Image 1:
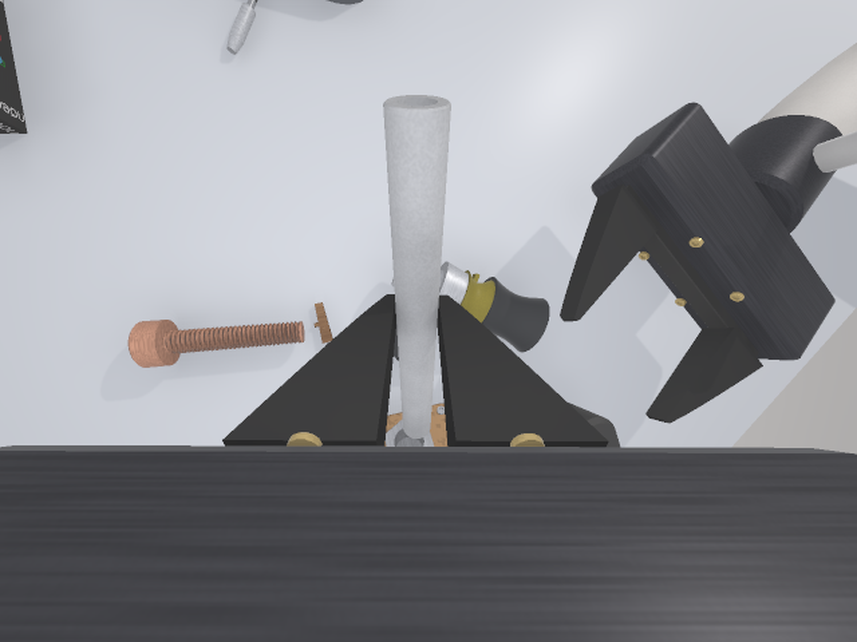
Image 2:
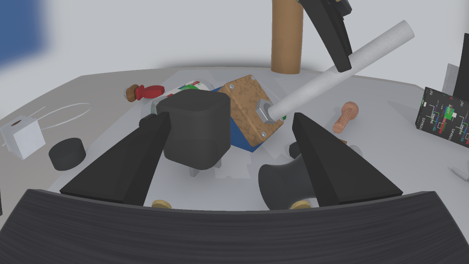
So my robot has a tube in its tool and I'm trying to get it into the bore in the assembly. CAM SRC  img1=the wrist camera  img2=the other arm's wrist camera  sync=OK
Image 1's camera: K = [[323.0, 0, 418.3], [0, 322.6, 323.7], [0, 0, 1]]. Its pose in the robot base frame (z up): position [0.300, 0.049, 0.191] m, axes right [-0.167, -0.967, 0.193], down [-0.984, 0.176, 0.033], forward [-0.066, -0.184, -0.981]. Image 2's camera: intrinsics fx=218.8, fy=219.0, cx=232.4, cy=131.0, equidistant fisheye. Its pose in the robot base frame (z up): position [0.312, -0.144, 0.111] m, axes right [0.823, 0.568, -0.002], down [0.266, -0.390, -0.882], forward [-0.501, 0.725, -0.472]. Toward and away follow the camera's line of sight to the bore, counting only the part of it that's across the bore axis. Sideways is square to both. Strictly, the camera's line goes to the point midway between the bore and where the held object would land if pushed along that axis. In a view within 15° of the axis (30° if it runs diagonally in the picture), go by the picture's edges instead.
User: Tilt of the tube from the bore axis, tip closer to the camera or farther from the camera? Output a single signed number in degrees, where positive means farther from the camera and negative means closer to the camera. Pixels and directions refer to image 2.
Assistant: -0.1

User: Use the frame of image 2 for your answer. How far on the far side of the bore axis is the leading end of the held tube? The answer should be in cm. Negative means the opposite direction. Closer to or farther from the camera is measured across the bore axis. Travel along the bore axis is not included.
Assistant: -0.5

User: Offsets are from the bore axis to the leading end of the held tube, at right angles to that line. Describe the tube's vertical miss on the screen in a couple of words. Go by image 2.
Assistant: Too far down
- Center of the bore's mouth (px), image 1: (409, 441)
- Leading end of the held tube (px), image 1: (416, 425)
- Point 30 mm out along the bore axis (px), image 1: (408, 411)
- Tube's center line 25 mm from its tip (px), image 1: (416, 399)
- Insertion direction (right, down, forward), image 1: [-0.01, 0.70, 0.71]
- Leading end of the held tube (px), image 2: (273, 113)
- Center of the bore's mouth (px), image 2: (269, 110)
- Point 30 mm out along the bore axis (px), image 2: (292, 94)
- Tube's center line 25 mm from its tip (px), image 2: (293, 101)
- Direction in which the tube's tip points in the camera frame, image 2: [-0.61, 0.40, 0.69]
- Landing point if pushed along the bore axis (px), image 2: (269, 116)
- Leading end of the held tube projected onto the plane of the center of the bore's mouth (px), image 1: (416, 429)

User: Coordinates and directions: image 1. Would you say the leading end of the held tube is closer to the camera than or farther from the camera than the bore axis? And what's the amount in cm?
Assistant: 0.6 cm farther

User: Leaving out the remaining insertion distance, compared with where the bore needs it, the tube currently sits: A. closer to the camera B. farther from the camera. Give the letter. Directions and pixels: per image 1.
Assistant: B

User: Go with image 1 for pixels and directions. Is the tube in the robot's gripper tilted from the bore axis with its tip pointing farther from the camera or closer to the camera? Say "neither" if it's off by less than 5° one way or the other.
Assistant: neither

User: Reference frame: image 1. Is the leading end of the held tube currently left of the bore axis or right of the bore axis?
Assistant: Right

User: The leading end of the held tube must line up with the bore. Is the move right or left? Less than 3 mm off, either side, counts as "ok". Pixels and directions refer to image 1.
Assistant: Left
